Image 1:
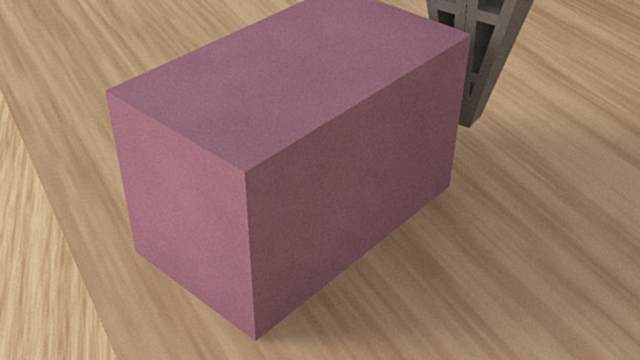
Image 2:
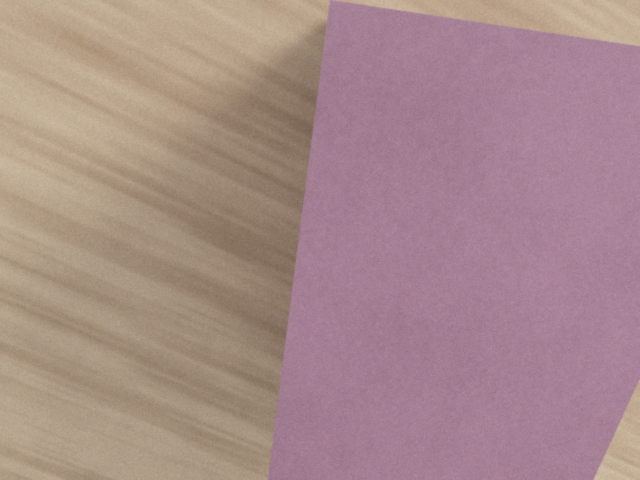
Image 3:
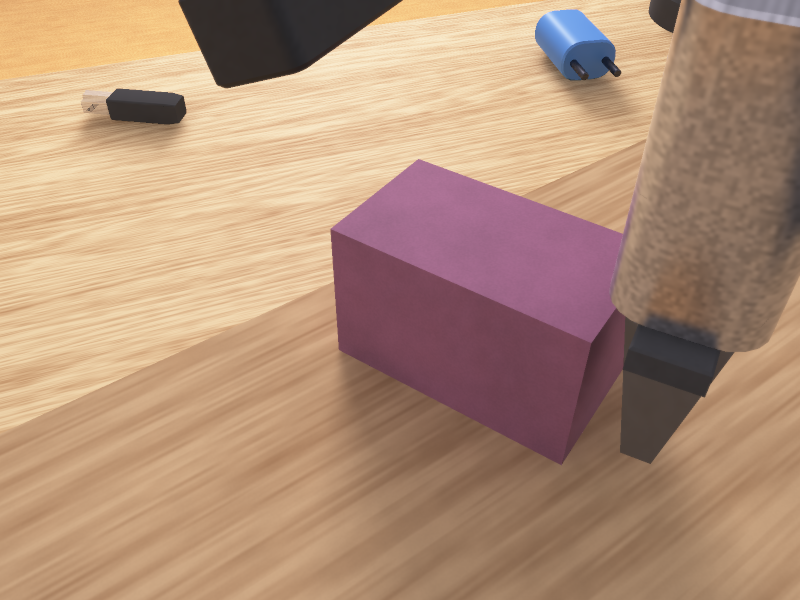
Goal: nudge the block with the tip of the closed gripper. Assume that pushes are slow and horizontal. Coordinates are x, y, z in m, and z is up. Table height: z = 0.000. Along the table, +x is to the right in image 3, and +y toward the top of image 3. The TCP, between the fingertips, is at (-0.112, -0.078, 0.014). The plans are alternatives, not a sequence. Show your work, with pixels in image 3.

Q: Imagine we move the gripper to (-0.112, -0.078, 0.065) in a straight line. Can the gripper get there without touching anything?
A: Path of the gripper's tip: (638, 447) to (682, 323)
Height above the table: 0.014 m to 0.065 m
Nothing is in the way.
Answer: Yes

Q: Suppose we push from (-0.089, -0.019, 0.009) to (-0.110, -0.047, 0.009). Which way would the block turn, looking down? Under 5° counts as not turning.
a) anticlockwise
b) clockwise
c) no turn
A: Center of mass: (485, 302)
Path: (662, 322) to (618, 378)
Looking along the push, its line passes 0.046 m left of the center of mass.
Pushing on the left turns it clockwise.
Answer: b

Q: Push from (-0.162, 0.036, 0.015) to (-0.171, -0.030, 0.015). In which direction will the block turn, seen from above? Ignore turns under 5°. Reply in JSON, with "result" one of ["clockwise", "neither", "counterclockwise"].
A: Center of mass: (485, 302)
Path: (451, 218) to (436, 330)
Looking along the push, its line passes 0.016 m right of the center of mass.
Pushing on the right turns it counterclockwise.
Answer: {"result": "counterclockwise"}

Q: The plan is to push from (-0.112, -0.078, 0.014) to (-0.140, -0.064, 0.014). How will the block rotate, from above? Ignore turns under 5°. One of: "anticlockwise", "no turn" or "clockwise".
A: Center of mass: (485, 302)
Path: (638, 447) to (539, 410)
Looking along the push, its line passes 0.024 m left of the center of mass.
Pushing on the left turns it clockwise.
Answer: clockwise
